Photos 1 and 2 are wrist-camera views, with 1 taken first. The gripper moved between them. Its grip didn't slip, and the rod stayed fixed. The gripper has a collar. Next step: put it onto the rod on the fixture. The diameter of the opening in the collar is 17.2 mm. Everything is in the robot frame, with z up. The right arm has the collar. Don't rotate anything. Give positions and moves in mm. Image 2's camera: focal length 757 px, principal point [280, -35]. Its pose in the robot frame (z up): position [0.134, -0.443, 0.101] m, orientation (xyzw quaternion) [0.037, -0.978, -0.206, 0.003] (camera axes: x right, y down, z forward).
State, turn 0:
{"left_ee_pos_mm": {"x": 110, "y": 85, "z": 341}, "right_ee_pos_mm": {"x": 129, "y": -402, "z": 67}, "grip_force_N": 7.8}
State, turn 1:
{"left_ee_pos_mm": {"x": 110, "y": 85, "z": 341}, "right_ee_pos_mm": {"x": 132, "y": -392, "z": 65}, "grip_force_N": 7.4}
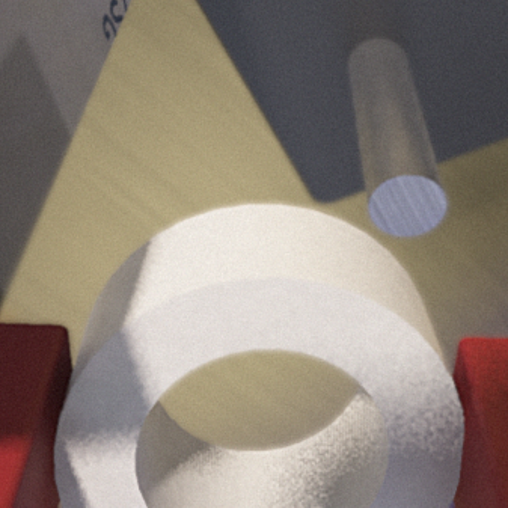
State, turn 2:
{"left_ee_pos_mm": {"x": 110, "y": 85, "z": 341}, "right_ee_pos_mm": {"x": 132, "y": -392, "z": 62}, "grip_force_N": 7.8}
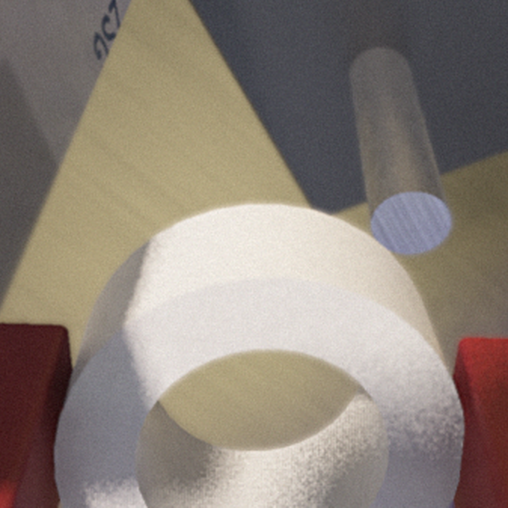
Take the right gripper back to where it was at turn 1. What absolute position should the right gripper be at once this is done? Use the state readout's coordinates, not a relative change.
{"x": 132, "y": -392, "z": 65}
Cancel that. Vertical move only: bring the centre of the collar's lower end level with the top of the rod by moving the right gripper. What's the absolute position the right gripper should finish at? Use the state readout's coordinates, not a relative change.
{"x": 132, "y": -392, "z": 36}
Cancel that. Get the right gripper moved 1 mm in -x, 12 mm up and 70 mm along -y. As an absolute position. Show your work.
Now at {"x": 132, "y": -392, "z": 62}
Move by {"x": -1, "y": -70, "z": 12}
x: 132 - 1 = 131
y: -392 - 70 = -462
z: 62 + 12 = 74
So: {"x": 131, "y": -462, "z": 74}
